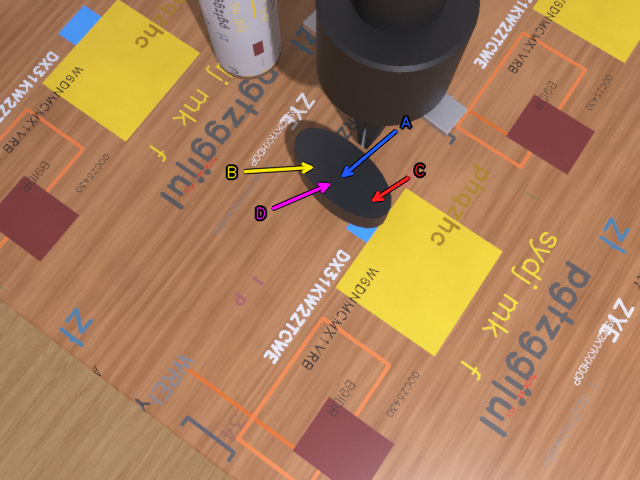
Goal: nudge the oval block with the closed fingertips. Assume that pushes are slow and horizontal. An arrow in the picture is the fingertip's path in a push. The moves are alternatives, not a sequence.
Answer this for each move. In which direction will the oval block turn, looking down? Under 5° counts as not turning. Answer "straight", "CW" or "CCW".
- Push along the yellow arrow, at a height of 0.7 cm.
CW
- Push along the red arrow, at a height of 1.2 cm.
CW
